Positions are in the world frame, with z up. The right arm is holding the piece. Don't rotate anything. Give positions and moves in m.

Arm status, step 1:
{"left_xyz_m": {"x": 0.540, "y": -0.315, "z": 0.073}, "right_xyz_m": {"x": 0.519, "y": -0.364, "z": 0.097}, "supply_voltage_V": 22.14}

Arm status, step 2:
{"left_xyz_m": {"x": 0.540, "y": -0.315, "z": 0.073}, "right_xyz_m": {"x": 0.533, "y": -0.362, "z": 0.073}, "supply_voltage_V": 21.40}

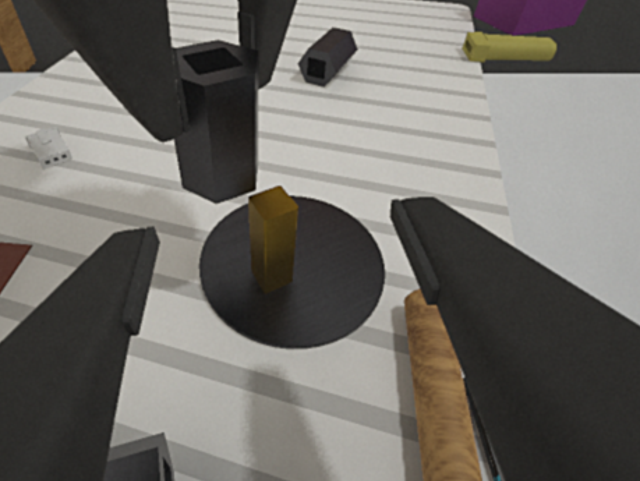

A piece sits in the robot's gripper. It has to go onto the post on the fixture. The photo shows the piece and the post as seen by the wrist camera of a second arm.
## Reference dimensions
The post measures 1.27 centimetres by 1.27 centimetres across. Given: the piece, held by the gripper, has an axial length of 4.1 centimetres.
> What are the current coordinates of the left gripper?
{"x": 0.540, "y": -0.315, "z": 0.073}
